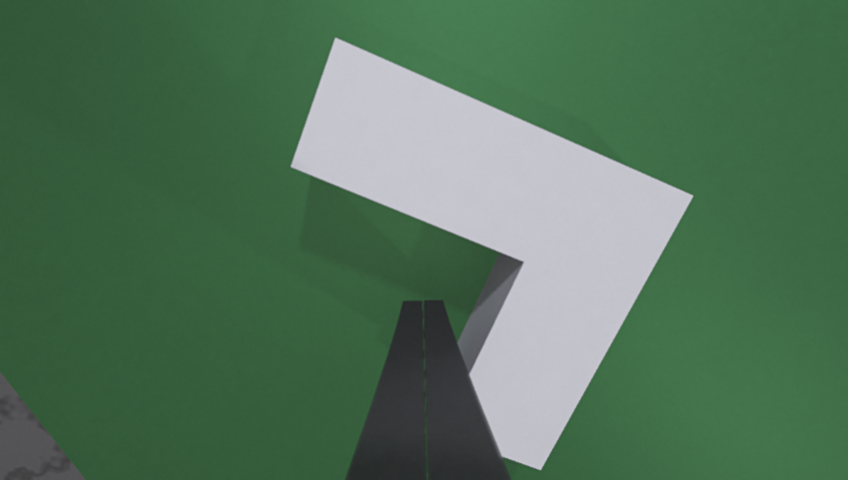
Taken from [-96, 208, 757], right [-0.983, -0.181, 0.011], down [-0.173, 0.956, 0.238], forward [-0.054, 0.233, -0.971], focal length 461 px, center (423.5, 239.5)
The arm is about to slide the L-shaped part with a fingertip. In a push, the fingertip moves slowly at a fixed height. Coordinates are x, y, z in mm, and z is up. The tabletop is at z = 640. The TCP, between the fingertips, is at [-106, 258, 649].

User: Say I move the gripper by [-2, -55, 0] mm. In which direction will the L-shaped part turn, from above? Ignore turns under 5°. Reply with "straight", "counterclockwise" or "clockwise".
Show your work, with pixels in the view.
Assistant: The push goes from [423, 330] to [475, 110].
In the view, it goes mostly up.
The center of mass is at [501, 244].
The push's line passes left of the center of mass.
Pushing up, left of the center of mass, turns it clockwise.
Answer: clockwise
